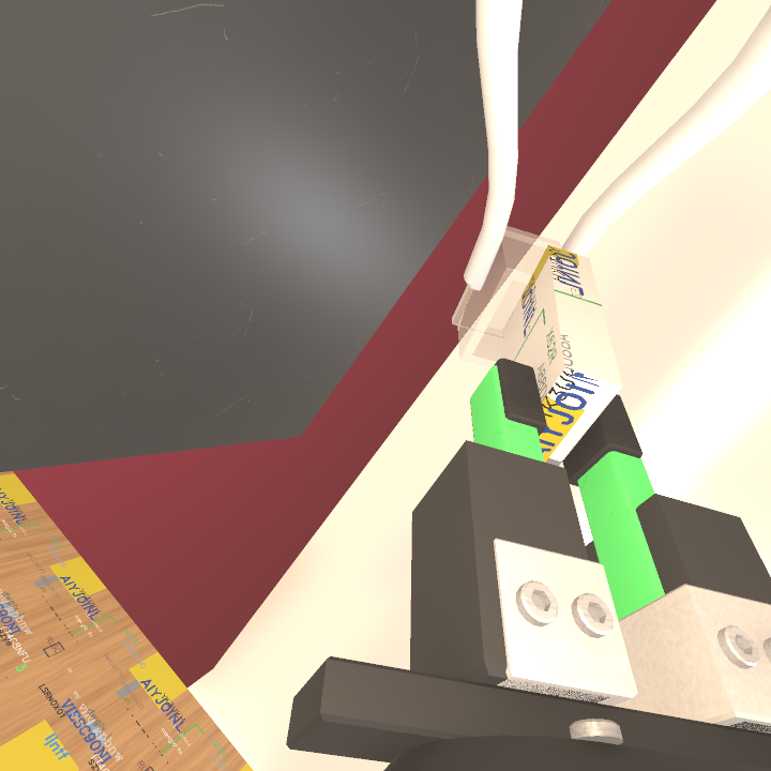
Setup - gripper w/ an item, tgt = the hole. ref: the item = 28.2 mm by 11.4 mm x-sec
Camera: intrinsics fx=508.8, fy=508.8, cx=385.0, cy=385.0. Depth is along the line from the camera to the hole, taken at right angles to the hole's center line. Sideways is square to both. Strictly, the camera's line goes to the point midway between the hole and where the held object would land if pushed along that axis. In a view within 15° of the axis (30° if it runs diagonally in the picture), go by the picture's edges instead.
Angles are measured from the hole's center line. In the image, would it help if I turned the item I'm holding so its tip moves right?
No
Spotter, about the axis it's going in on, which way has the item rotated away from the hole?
Counterclockwise
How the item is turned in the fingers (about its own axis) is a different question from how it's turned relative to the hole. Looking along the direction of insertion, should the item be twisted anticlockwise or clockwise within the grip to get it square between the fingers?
clockwise
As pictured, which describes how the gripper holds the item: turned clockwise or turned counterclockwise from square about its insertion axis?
It's held turned counterclockwise from square.
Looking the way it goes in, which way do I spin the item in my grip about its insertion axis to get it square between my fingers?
Clockwise
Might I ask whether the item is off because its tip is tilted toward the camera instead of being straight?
No
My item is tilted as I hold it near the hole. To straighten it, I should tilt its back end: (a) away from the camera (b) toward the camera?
a
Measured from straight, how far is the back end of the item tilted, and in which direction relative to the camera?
4°, toward the camera
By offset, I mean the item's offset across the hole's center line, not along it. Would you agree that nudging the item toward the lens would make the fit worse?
Yes
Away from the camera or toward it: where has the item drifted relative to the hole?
Toward it
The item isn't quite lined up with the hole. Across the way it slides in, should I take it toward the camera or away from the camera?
away
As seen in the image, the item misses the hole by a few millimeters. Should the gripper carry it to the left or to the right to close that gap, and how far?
To the left, 11.1 mm
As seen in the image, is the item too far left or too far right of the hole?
Too far right
